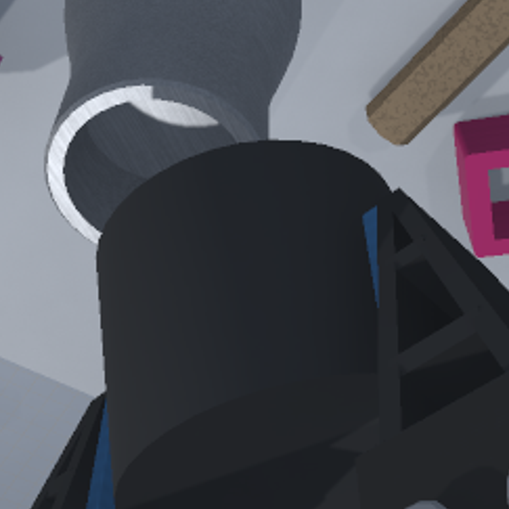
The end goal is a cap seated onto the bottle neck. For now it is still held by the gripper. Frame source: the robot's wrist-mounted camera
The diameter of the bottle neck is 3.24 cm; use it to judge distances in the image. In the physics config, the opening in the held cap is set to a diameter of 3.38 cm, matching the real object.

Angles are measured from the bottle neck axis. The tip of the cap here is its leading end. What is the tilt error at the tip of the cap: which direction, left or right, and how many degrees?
Left, 13°
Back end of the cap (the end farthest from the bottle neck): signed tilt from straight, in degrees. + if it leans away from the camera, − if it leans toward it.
11°
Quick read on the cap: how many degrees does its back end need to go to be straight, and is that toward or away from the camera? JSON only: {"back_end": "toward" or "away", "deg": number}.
{"back_end": "toward", "deg": 11}
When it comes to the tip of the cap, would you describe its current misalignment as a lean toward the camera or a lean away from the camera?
Toward
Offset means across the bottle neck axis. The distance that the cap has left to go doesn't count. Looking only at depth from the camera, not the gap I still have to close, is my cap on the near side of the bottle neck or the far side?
It's on the near side.
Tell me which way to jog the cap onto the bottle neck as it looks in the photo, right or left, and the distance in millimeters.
Left, 12.9 millimeters
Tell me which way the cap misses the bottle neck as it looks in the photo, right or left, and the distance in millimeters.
Right, 12.9 millimeters
